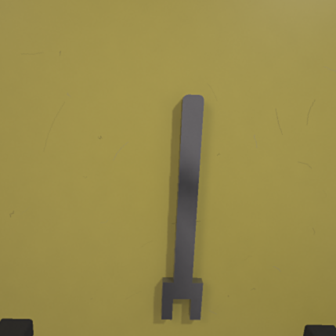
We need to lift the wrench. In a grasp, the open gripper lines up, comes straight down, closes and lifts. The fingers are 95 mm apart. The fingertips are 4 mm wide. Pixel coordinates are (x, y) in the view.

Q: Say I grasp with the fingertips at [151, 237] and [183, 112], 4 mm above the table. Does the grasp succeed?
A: No.
